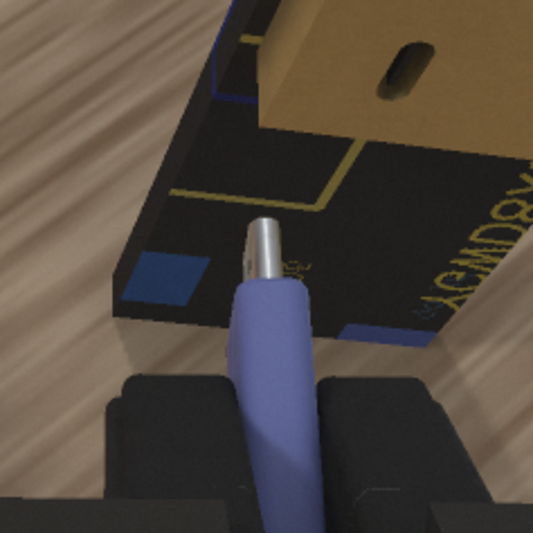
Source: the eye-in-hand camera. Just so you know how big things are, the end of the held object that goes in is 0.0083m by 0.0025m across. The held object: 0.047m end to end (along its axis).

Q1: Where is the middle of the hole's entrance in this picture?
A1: (404, 72)

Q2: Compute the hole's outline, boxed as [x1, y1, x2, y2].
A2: [375, 41, 435, 100]

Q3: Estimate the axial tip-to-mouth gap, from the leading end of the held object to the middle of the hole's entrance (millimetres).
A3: 16.9

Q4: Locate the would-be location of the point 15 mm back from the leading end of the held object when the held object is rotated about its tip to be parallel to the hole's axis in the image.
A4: (264, 406)

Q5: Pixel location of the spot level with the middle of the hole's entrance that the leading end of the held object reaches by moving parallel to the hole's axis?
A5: (256, 68)

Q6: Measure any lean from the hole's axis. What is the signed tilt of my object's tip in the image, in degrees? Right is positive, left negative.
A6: -2°

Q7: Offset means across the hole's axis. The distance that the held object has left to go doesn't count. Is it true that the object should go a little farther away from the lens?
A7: Yes

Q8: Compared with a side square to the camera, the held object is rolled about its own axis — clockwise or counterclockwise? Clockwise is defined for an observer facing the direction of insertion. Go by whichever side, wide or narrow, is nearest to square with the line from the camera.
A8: clockwise

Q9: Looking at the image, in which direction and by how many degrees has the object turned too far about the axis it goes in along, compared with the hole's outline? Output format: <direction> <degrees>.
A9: counterclockwise 11

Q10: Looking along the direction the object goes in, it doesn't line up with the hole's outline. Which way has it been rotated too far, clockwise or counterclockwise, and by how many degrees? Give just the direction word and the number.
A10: counterclockwise 11

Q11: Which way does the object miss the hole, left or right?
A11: left

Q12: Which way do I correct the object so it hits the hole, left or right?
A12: right

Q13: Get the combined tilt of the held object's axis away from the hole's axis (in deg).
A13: 2
